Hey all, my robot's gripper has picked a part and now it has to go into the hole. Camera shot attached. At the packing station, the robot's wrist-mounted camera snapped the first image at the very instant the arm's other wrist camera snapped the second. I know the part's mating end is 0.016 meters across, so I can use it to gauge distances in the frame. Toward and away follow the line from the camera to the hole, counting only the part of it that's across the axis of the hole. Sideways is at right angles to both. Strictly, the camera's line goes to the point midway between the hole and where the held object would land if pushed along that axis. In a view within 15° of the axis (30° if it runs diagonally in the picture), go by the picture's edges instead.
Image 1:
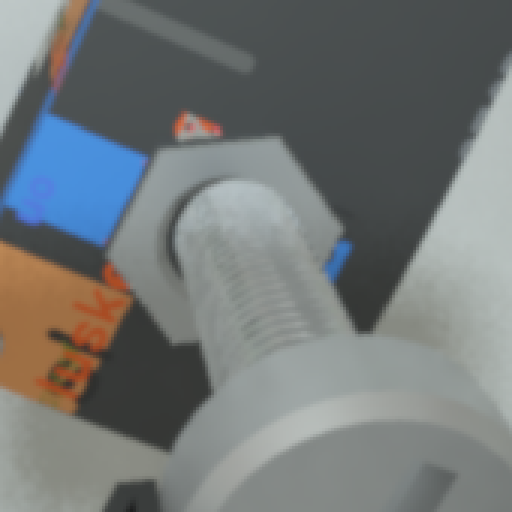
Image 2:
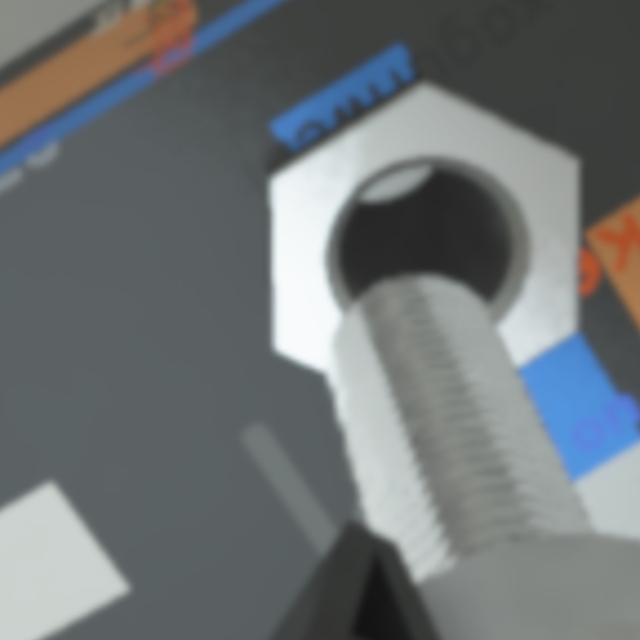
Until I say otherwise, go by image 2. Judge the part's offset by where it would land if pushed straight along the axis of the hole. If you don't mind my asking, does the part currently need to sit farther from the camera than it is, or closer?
closer

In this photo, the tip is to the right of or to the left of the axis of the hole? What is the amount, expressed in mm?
left, 4 mm

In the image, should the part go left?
No

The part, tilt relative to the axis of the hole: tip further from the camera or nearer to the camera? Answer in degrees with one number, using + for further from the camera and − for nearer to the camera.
0

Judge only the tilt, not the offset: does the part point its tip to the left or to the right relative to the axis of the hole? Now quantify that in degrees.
0°
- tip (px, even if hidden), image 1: (235, 234)
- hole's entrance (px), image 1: (226, 244)
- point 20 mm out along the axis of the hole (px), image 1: (246, 297)
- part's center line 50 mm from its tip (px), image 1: (302, 405)
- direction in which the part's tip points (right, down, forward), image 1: [0.02, -0.17, 0.99]
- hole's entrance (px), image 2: (427, 257)
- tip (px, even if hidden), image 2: (413, 356)
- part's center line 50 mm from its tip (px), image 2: (506, 623)
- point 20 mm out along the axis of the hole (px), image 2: (458, 330)
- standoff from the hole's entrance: 12 mm
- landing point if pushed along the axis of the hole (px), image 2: (397, 310)
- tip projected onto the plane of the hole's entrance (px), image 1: (223, 204)
